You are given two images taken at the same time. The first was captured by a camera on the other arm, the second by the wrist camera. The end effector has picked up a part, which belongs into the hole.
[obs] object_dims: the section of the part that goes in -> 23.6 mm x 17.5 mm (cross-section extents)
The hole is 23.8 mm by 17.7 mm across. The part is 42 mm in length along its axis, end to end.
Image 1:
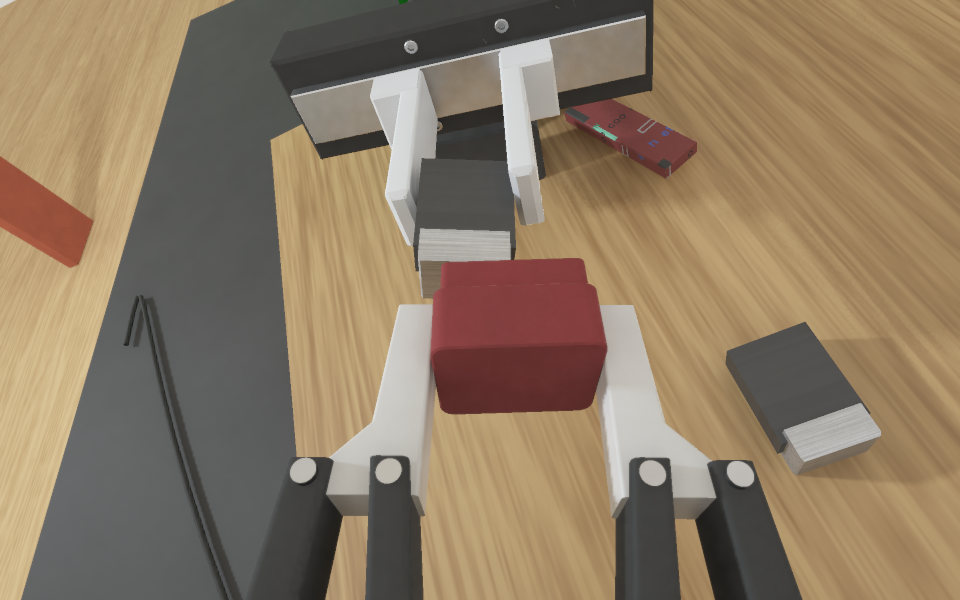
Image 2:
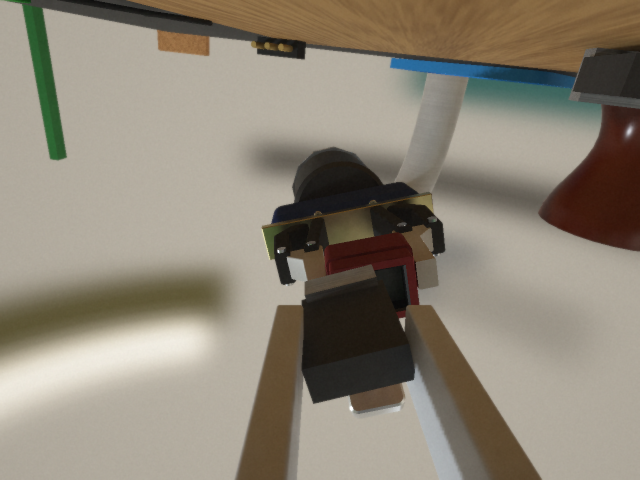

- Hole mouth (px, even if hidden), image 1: [511, 294]
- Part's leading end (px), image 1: [463, 281]
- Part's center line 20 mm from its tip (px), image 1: [465, 226]
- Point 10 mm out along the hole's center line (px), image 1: [509, 263]
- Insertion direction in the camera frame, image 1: [0.03, 0.79, -0.61]
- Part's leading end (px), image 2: [343, 293]
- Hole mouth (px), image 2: [375, 293]
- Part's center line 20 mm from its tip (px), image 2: [350, 325]
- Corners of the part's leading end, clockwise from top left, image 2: [306, 280], [369, 264], [379, 305], [318, 320]
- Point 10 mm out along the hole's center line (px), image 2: [379, 305]
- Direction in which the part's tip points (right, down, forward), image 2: [-0.04, -0.36, 0.93]
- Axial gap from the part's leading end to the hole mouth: 12 mm
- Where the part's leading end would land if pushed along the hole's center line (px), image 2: [341, 279]
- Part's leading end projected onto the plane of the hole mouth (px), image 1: [463, 317]

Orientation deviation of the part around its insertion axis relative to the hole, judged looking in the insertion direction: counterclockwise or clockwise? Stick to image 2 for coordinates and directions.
counterclockwise

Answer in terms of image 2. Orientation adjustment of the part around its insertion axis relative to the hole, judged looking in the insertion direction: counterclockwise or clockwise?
clockwise

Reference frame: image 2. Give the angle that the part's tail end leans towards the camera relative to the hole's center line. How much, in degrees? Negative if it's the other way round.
-2.5

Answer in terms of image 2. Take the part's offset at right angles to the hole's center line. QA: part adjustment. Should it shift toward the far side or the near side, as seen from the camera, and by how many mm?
Far side, 9 mm

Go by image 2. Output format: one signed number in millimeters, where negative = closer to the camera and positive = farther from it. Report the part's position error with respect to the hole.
-9

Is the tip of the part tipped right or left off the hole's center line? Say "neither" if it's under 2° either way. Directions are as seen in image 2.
neither

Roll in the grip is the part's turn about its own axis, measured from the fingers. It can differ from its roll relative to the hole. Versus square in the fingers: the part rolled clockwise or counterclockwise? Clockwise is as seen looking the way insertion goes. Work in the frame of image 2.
Counterclockwise

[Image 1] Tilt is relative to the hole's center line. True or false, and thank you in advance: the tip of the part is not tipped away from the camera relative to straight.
False

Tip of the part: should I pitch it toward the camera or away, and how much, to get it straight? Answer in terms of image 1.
Toward, 2.5°
